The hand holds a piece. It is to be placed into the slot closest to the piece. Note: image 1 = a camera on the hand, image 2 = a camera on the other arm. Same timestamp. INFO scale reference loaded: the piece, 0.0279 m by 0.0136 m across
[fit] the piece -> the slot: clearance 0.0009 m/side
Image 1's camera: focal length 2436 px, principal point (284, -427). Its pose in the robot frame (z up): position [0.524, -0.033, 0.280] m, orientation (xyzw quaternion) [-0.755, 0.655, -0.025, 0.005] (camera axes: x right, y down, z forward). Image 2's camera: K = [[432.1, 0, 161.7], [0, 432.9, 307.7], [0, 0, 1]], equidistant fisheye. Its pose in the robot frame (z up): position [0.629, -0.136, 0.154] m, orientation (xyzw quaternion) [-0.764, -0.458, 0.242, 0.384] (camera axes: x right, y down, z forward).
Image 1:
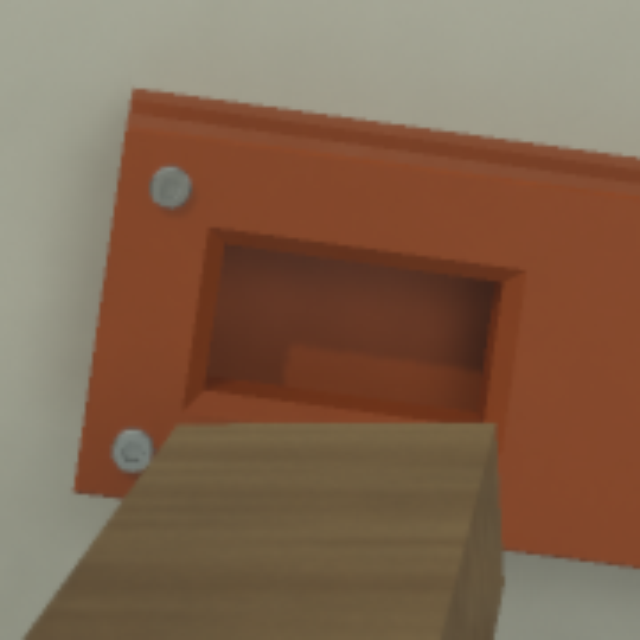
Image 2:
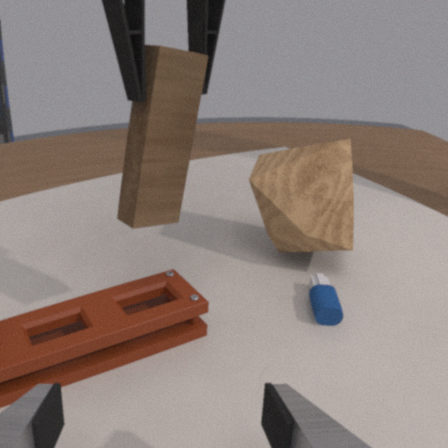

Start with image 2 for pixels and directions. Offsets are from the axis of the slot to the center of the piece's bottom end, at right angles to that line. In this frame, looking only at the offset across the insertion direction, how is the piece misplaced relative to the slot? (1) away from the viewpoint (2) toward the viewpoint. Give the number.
1

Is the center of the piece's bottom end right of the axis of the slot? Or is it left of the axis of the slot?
Right

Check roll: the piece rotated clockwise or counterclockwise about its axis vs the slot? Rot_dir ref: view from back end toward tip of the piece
Counterclockwise

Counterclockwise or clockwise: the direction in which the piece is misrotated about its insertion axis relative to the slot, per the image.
counterclockwise

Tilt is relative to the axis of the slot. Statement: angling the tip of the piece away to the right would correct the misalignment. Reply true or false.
true

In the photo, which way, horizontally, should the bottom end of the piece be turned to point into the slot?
Right
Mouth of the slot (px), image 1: (355, 341)
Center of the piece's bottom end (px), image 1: (339, 502)
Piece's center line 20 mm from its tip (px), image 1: (305, 580)
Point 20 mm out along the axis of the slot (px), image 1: (367, 398)
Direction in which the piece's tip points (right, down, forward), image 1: [0.16, 0.07, 0.99]
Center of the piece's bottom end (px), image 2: (148, 221)
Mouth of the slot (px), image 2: (147, 297)
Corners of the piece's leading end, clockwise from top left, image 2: (116, 219), (161, 213), (178, 223), (132, 229)
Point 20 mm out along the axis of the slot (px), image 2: (145, 264)
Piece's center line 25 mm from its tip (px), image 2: (155, 171)
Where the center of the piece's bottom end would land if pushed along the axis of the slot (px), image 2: (150, 293)
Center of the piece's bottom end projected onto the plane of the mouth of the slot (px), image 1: (317, 362)

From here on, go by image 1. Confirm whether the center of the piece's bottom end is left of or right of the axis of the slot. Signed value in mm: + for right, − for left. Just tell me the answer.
-4.3
